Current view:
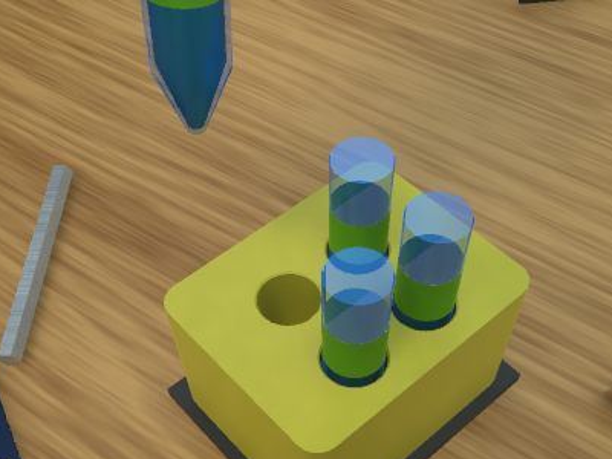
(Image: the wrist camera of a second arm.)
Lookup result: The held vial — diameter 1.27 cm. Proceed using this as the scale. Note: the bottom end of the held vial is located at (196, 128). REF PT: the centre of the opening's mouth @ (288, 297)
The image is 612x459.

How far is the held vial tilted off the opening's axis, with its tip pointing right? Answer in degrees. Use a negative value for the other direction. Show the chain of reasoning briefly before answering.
Tip at (196, 128)
10 mm back along its center line: (191, 72)
If it were straight, that would be at (186, 76)
The difference has a component of 5.3 px right
At about 6.56 px/mm, that's 5.3 / 6.56 = 0.8 mm
Its upper end leans asin(0.8 / 10) = 5° that way, so its tip points left
Final answer: -5
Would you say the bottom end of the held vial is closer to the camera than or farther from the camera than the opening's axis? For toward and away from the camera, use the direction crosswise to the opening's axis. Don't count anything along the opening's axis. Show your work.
Tip at (196, 128), opening at (288, 297)
Gap along the axis ≈ 43.3 mm
Pushed straight in, it lands at (226, 291)
Its miss has a component of 14.4 px farther from the camera
Scale that way ≈ 3.75 px/mm
Offset = 14.4 / 3.75 = 3.8 mm
Final answer: Farther
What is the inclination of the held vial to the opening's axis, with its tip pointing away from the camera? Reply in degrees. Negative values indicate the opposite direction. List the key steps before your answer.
Tip at (196, 128)
10 mm back along its center line: (191, 72)
If it were straight, that would be at (186, 76)
The difference has a component of 3.2 px farther from the camera
At about 4.18 px/mm, that's 3.2 / 4.18 = 0.8 mm
Its upper end leans asin(0.8 / 10) = 5° that way, so its tip points closer to the camera
Final answer: -5
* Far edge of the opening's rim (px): (284, 272)
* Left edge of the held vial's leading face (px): (186, 128)
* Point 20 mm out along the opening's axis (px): (284, 233)
